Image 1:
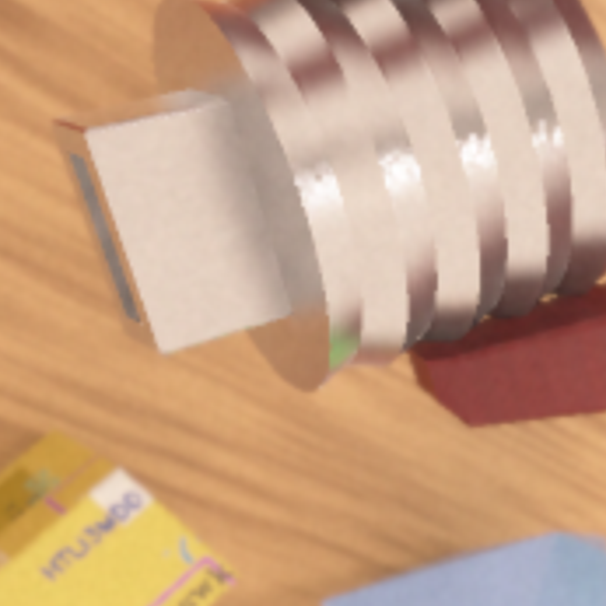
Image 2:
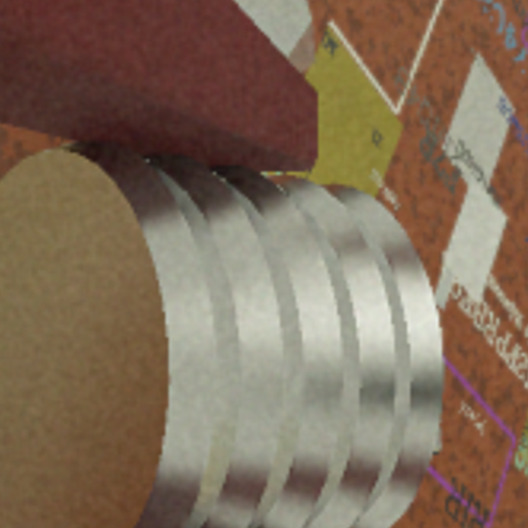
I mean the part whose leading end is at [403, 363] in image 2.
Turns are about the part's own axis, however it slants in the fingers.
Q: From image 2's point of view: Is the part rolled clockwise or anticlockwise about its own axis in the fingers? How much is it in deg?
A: anticlockwise, 7°

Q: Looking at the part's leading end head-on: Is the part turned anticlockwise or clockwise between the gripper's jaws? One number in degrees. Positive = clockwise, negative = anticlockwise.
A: 7

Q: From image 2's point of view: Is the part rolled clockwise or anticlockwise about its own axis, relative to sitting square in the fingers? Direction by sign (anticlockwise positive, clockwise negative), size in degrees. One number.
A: 7
